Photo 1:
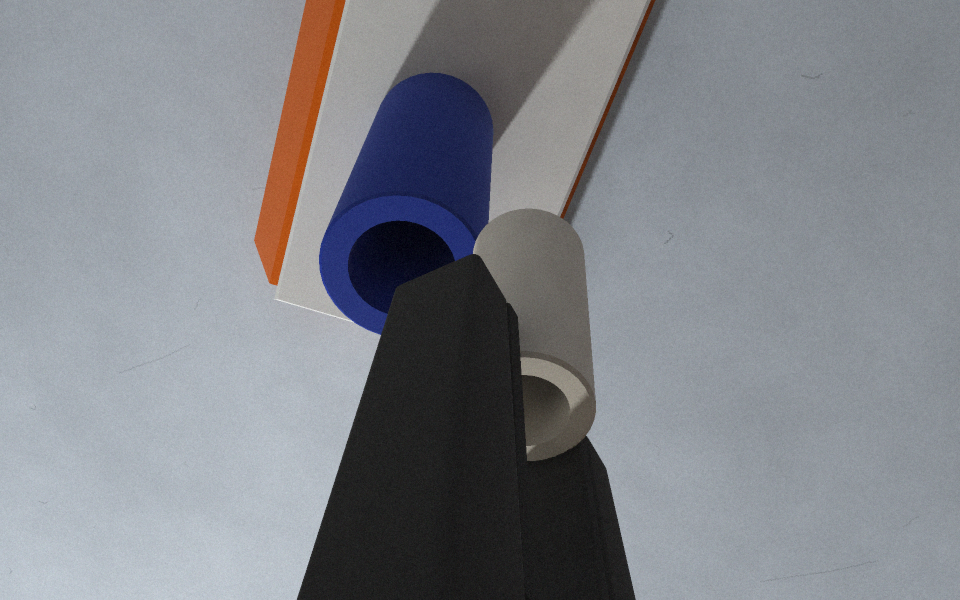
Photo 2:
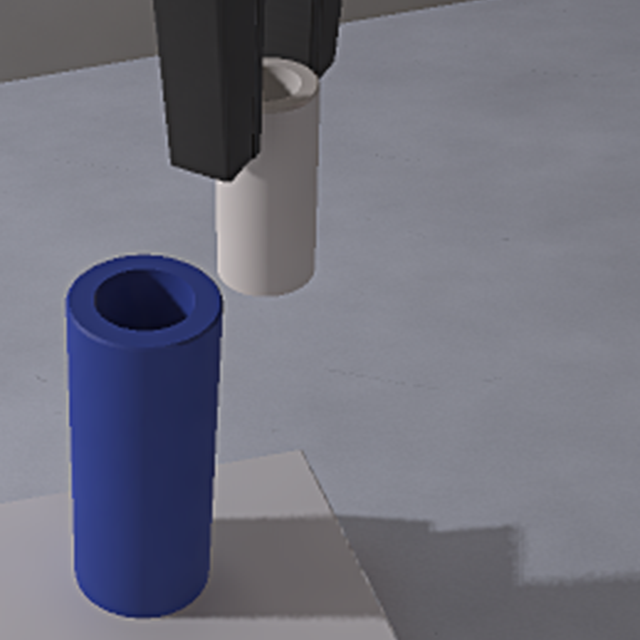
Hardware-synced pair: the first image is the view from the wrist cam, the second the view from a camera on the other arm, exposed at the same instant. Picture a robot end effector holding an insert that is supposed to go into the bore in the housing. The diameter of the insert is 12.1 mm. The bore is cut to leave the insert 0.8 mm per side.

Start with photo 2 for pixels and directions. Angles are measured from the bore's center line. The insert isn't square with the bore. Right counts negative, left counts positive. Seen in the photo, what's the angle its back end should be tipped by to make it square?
-3.4°

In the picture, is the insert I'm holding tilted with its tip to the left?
No

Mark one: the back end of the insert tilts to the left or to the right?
left

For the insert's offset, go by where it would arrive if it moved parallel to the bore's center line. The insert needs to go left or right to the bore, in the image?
Left

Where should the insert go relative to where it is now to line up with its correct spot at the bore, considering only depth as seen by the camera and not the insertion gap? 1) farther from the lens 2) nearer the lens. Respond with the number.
1

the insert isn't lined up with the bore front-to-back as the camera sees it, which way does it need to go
back, away from the camera

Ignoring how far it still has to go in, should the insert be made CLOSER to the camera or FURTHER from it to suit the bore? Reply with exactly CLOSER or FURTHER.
FURTHER
